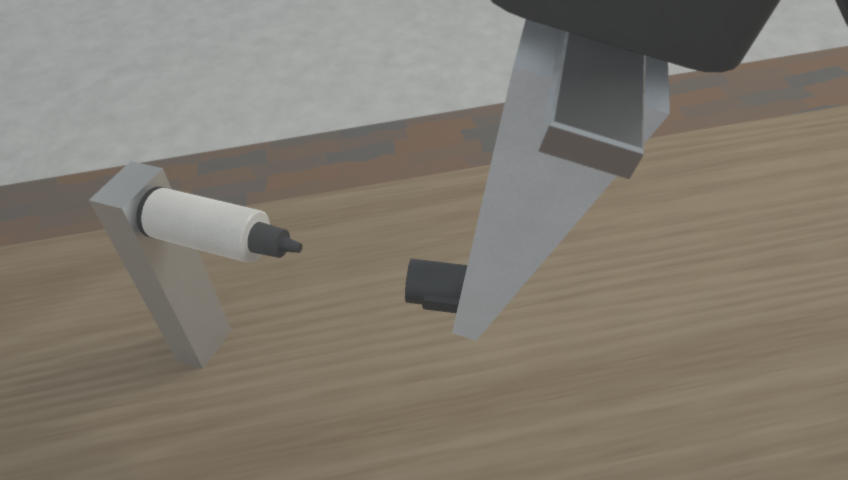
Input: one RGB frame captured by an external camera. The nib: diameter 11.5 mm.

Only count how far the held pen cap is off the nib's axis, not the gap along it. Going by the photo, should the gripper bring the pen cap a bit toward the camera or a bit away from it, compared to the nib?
A bit away from the camera, 1.4 mm.
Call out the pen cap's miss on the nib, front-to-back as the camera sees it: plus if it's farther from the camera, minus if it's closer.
-1.4 mm
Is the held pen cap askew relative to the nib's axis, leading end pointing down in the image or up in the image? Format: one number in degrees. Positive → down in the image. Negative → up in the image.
7
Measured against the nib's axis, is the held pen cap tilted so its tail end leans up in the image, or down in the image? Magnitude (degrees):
7° up
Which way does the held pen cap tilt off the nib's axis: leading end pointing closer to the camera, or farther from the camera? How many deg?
12° closer
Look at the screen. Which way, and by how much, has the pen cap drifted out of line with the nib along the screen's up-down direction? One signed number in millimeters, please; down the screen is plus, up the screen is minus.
+1.7 mm
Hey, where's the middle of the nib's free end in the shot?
[300, 248]
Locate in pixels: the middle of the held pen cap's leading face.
[408, 280]
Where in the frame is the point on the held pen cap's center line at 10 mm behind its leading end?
[438, 284]
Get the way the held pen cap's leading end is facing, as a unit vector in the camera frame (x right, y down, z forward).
[-0.99, -0.12, 0.09]
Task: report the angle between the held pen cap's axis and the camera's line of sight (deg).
84
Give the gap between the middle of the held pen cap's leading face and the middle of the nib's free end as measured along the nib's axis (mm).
42.0
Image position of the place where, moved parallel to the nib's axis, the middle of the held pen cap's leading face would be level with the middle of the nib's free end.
[297, 252]
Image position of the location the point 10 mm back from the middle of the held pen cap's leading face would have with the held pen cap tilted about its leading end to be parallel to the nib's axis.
[436, 287]
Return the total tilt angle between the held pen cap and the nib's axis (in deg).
14
